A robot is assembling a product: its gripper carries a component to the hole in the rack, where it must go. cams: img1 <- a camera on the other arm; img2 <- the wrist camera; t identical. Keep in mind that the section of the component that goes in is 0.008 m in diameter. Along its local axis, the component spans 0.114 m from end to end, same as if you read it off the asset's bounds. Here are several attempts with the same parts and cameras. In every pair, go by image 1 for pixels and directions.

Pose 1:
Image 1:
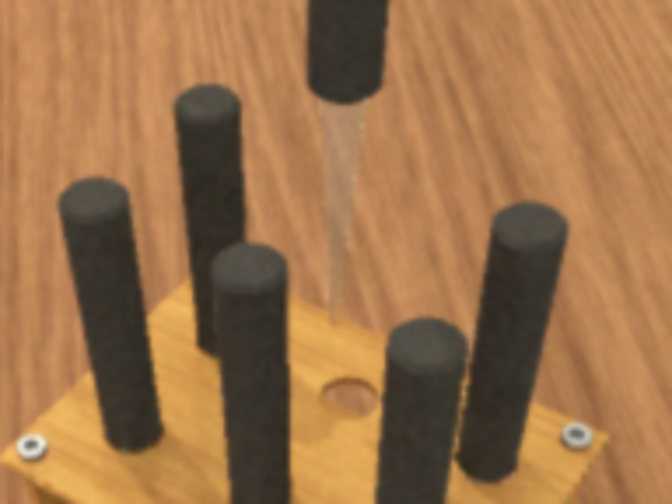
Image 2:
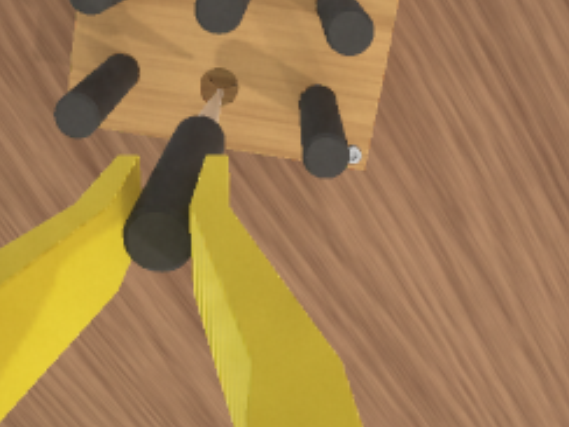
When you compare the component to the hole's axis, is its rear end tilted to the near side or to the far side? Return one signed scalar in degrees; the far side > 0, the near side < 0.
0

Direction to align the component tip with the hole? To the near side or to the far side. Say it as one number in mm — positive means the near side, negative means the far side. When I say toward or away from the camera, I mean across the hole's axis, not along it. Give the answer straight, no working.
-2.8

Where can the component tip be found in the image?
[333, 324]

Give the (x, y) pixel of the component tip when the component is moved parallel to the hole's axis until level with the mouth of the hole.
[330, 407]

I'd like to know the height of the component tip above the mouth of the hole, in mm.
24.3 mm

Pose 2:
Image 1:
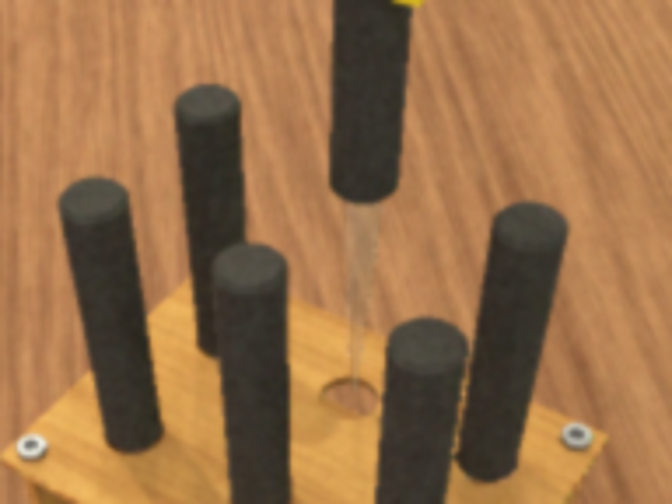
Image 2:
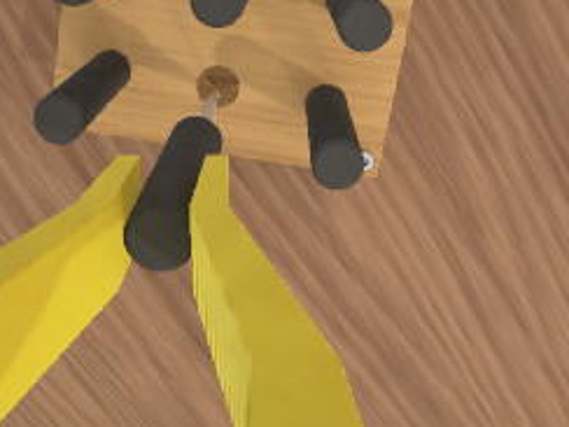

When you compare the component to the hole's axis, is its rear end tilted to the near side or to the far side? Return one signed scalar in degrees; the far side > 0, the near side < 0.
0

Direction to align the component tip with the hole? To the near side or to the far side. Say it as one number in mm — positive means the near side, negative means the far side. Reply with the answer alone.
1.0

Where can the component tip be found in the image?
[354, 389]

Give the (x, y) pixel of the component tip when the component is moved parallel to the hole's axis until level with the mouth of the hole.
[353, 395]

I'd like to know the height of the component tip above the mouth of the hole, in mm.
1.7 mm

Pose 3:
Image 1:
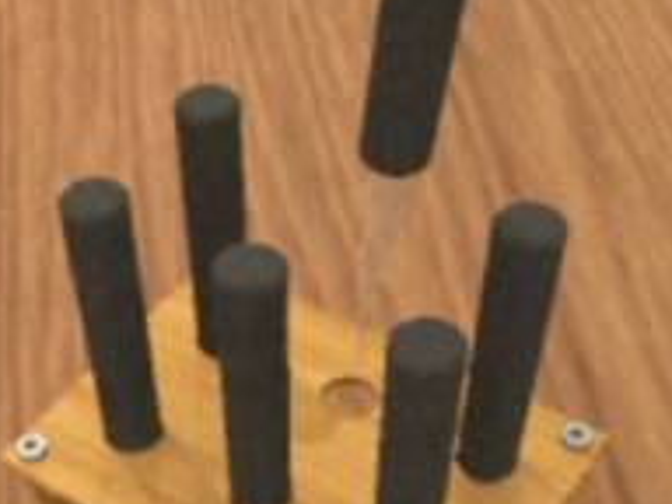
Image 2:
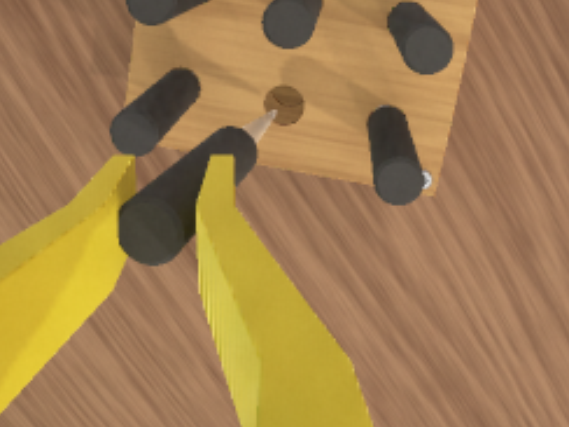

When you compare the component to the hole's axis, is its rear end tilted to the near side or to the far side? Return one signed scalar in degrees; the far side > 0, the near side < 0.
-4

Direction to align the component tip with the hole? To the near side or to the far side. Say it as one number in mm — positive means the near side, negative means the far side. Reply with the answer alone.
-1.4

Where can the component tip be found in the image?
[357, 361]

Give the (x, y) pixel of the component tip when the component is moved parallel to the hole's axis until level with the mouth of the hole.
[355, 403]

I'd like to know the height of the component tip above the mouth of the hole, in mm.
12.8 mm
